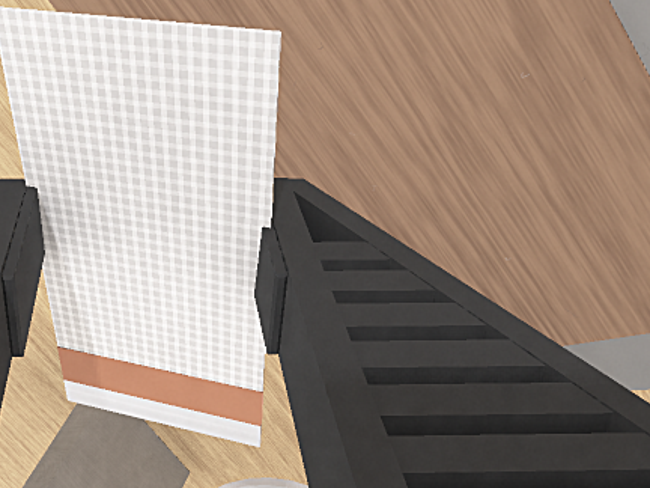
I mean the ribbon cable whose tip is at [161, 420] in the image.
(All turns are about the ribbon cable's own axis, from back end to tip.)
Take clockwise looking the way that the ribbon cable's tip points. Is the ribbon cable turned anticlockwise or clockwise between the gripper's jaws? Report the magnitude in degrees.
20 deg clockwise

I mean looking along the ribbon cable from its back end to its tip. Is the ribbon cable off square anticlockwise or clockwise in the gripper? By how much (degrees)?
20 deg clockwise
